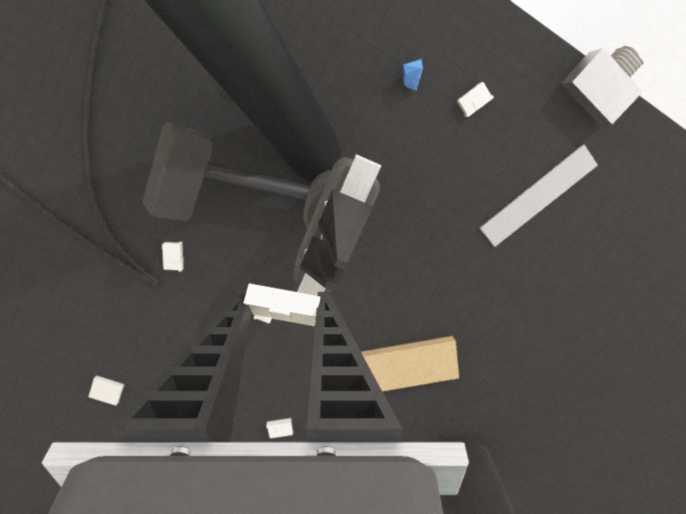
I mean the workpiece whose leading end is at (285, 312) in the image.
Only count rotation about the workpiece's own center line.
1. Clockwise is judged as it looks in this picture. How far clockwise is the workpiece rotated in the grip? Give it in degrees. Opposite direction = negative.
10
